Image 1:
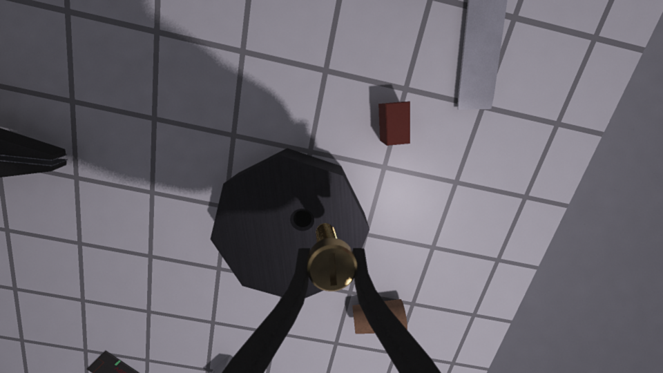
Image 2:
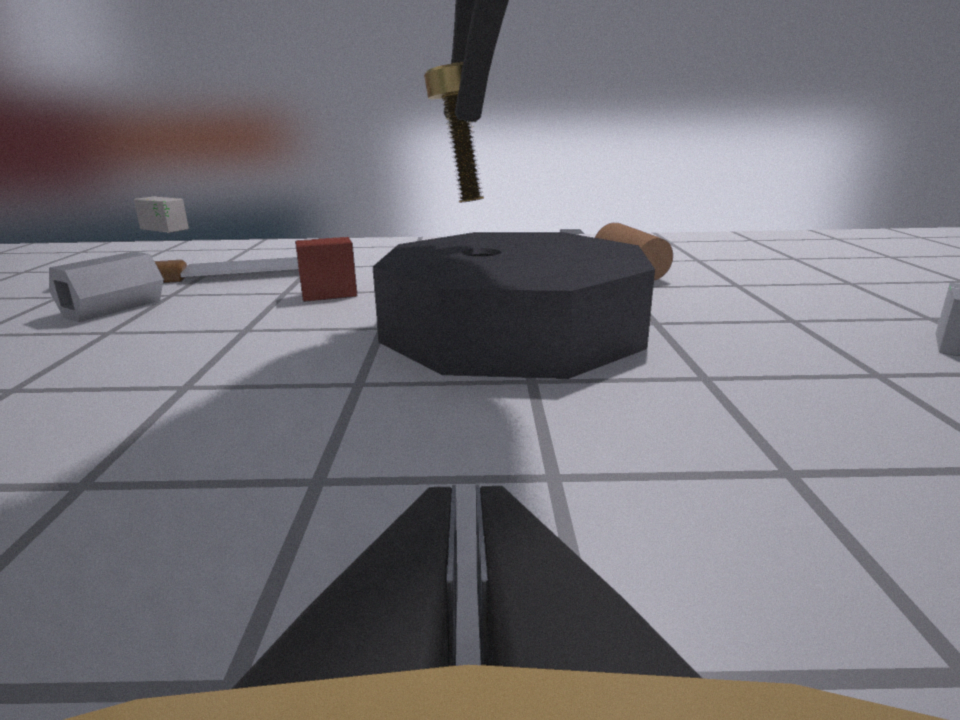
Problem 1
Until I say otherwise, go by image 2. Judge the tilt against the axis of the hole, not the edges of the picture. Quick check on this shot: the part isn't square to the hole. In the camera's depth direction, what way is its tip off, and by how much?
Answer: Toward the camera, 3.5°
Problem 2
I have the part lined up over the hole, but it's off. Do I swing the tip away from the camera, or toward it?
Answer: Away from the camera.
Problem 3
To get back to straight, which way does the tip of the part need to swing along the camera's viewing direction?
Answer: Away from the camera
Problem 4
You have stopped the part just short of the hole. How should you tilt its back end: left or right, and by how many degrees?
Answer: Right, 8.1°
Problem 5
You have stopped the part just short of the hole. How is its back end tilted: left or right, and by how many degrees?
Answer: Left, 8.1°
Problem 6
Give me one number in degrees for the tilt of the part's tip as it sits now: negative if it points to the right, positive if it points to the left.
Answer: -8.1°
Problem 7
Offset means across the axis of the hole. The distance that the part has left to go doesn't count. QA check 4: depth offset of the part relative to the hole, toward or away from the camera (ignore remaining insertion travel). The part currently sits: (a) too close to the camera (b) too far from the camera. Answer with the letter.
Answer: b
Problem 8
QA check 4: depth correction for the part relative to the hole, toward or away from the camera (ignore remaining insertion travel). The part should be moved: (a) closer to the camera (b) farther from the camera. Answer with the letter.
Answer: a
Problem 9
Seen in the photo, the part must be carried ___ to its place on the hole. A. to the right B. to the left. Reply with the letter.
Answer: A
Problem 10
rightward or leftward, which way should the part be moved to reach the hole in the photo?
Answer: rightward
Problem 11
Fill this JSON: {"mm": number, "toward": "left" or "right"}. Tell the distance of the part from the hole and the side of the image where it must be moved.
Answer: {"mm": 3.9, "toward": "right"}
